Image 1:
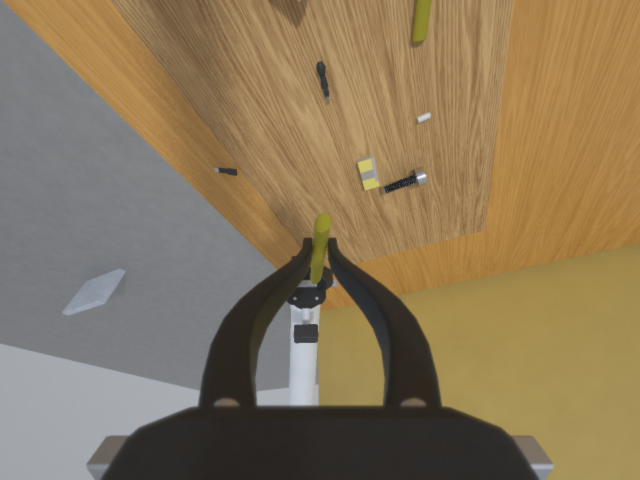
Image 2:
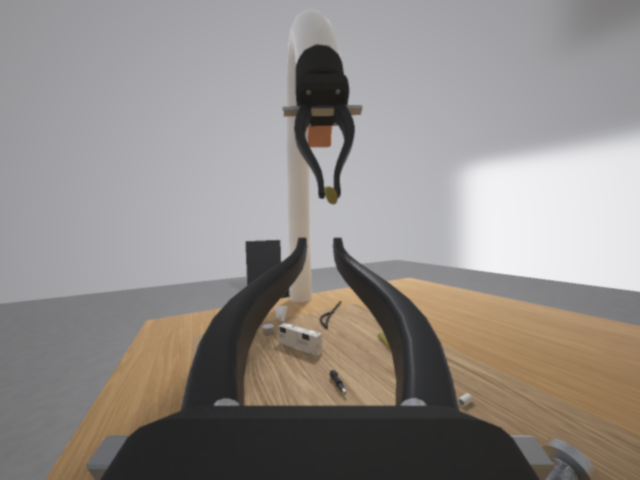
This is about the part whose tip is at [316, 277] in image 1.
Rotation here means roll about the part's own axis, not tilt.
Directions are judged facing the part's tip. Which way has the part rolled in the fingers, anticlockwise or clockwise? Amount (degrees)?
anticlockwise, 20°
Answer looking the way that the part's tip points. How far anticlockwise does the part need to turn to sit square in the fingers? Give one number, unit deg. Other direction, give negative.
+20
